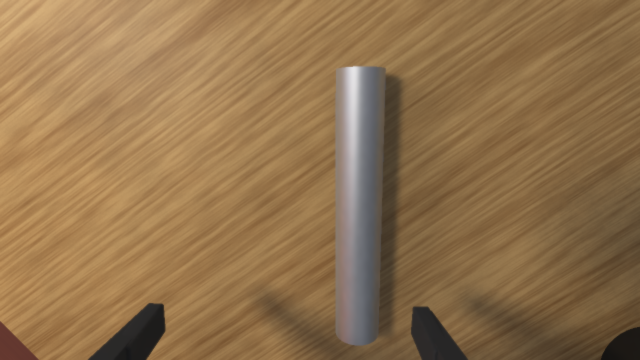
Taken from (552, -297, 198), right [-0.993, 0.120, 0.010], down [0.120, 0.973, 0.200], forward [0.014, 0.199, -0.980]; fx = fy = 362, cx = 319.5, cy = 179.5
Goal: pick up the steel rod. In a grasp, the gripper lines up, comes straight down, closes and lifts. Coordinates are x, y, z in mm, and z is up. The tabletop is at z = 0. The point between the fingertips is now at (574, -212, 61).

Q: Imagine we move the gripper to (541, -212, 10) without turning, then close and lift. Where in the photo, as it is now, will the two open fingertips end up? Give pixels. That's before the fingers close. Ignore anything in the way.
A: (262, 257) and (447, 259)

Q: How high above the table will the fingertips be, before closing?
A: 10 mm

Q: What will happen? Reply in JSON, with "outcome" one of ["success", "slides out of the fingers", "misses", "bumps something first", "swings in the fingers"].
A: {"outcome": "success"}
